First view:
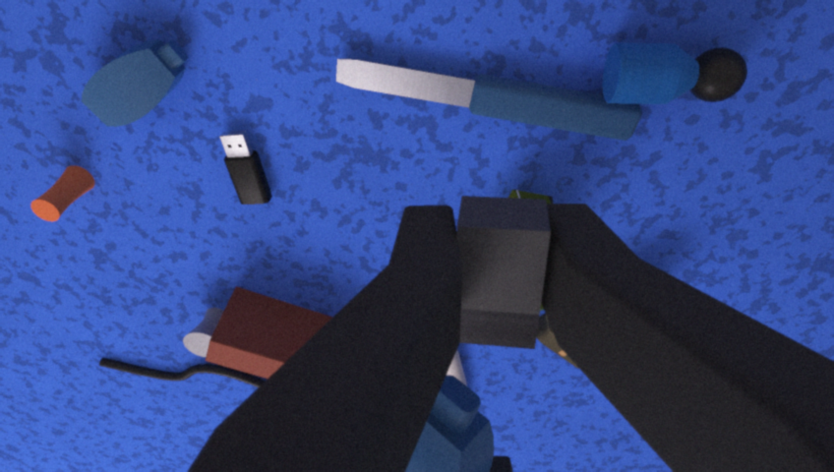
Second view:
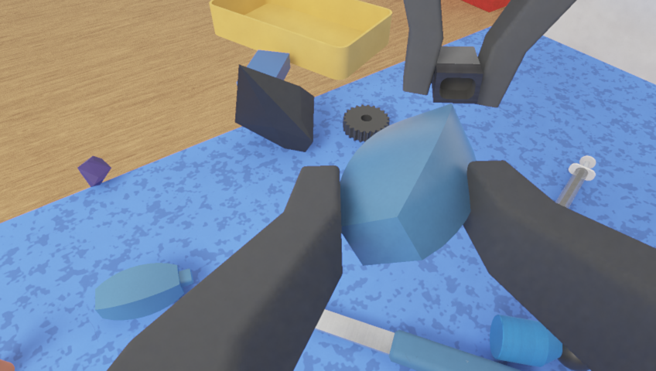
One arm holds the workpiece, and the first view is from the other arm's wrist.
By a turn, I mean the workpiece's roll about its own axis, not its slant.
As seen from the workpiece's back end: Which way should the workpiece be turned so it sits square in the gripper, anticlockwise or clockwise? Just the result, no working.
Clockwise
